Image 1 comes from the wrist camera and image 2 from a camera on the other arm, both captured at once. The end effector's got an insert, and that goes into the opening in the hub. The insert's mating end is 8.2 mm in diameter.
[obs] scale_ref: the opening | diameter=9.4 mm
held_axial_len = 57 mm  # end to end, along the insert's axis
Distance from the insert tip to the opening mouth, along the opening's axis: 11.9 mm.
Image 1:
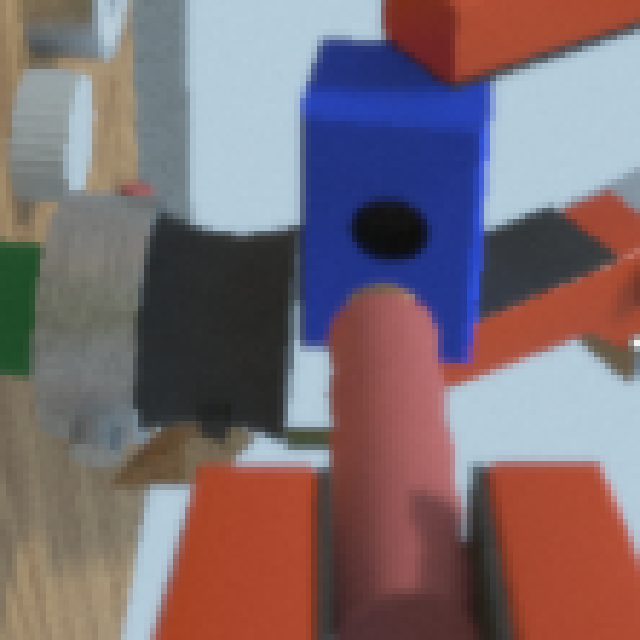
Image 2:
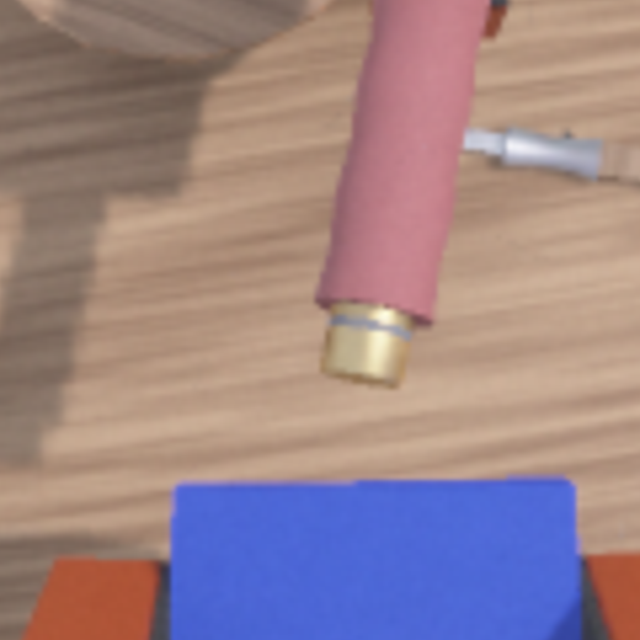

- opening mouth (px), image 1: x=389, y=231
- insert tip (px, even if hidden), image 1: x=380, y=314
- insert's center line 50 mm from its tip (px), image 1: x=401, y=591
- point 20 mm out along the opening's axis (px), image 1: x=366, y=339
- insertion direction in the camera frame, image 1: [0.18, -0.50, 0.85]
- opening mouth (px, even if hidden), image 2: x=393, y=500
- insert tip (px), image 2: x=360, y=379
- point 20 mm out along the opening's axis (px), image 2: x=388, y=301
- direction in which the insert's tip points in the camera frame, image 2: [-0.20, 0.95, -0.22]
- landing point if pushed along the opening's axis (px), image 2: x=362, y=500
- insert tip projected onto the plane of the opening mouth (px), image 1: x=393, y=252

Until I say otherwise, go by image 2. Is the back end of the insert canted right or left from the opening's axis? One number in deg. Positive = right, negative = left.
12

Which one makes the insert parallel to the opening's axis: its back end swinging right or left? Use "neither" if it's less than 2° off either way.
left

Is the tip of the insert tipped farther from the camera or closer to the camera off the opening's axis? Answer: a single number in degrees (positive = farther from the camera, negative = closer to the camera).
8

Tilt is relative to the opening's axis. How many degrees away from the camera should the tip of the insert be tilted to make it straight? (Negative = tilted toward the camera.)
-8°

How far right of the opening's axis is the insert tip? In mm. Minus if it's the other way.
-3.0

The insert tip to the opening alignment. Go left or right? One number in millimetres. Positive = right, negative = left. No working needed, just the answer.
3.0

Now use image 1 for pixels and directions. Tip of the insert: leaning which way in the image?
Left

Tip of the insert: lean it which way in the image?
Right

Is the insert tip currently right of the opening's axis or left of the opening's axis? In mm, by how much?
right, 0.9 mm
